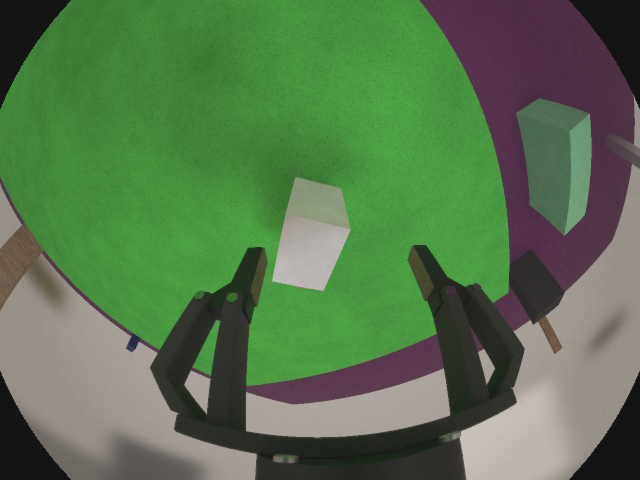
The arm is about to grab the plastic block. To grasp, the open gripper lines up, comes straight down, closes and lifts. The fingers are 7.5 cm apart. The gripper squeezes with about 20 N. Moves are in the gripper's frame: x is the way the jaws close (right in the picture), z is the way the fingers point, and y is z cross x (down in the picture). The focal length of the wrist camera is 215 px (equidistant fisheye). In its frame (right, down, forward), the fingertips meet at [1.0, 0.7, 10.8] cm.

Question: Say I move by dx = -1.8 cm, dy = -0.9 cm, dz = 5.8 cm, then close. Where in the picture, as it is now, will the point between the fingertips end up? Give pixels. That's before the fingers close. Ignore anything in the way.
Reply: [308, 191]

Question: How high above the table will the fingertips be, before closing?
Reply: 2.4 cm

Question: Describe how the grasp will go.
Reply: It slips out as the fingers close.

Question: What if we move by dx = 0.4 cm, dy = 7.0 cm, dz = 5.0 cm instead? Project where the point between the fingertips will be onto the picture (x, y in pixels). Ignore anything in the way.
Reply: [335, 277]

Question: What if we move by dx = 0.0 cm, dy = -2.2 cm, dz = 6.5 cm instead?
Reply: [333, 170]

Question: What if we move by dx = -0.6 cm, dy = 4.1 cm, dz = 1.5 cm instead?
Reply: [326, 284]

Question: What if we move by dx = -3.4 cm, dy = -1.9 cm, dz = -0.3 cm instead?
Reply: [265, 227]
